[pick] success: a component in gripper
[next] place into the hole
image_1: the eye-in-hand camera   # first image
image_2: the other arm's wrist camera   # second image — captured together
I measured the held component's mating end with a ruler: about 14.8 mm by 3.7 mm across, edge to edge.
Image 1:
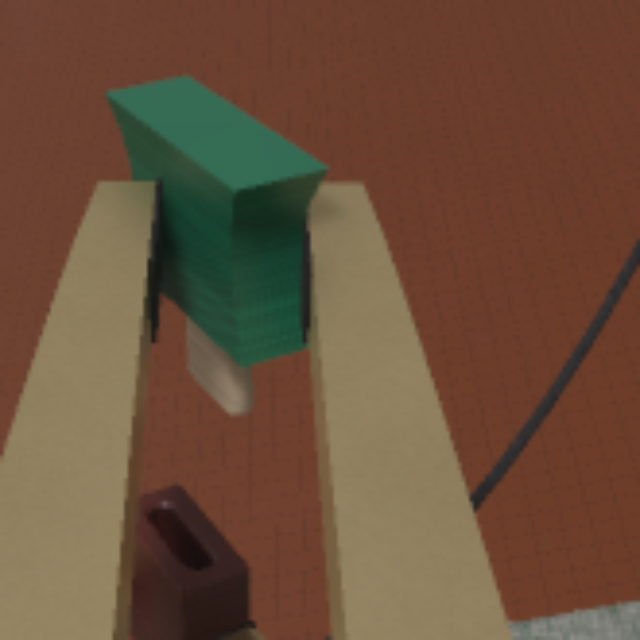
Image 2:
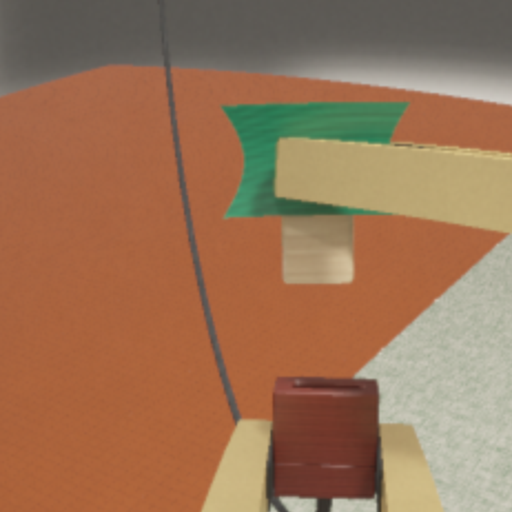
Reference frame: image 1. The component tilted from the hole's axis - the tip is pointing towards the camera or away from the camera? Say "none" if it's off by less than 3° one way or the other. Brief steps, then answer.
Tip at [220, 389]
30 mm back along its center line: [211, 184]
If it were straight, that would be at [216, 188]
The difference has a component of 4.1 px away from the camera
At about 3.52 px/mm, that's 4.1 / 3.52 = 1.2 mm
Its rear end leans asin(1.2 / 30) = 2° that way, so its tip points towards the camera
So: none
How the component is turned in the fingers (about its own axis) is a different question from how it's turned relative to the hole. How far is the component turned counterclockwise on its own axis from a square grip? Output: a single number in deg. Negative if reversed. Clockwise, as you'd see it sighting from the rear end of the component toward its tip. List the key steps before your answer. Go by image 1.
Across its tip, its midline runs from [209, 393] to [232, 386]
Square in the fingers, that would run from [207, 390] to [233, 389]
So it's rolled about 27° counterclockwise
So: +27
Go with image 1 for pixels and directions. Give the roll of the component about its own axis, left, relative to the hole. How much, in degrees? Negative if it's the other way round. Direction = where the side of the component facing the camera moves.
+1
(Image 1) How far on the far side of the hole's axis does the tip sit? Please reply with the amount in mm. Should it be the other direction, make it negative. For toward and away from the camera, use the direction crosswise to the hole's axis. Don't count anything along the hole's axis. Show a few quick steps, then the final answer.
Image 1: tip at [220, 389], hole at [179, 534]
Image 2: tip at [318, 281], hole at [326, 384]
Let g be the gap along the axis, d the offset away from image 1's camera, and s the offset to the right in image 1
s ≈ 6.3 mm
In image 1 it looks 19.1 mm out along the axis: 0.77 g + 0.64 d - 0.01 s = 19.1
In image 2 it looks -2.4 mm across the axis (right is positive): -0.9 d + 0.43 s = -2.4
Solving: g = 20.2 mm, d = 5.7 mm
So: +5.7
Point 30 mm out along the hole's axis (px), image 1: [171, 352]
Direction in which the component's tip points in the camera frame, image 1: [0.01, 0.91, 0.42]
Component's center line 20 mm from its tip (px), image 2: [316, 187]
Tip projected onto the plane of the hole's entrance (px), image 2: [315, 372]
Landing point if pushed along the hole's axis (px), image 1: [223, 507]
